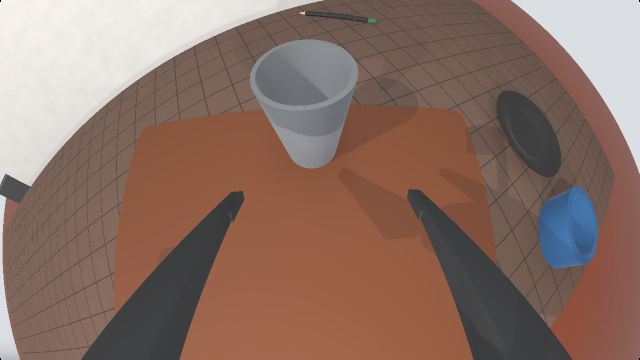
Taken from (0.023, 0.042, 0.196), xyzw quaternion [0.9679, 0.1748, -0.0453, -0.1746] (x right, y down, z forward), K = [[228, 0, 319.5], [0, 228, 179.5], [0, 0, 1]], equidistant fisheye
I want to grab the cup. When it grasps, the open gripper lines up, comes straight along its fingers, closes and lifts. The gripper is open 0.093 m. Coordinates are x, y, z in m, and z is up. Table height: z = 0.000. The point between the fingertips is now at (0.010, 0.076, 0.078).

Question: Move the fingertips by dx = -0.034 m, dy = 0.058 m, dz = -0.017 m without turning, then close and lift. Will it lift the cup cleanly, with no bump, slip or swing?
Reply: Yes

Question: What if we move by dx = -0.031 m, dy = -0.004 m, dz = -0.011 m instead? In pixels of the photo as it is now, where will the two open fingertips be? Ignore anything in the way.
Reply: (208, 189) and (351, 188)

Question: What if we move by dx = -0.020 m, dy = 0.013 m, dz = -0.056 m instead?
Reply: (253, 192) and (365, 192)

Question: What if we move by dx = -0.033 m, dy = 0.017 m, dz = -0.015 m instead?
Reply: (222, 163) and (358, 161)

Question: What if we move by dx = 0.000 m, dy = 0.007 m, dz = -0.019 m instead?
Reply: (257, 194) and (400, 192)
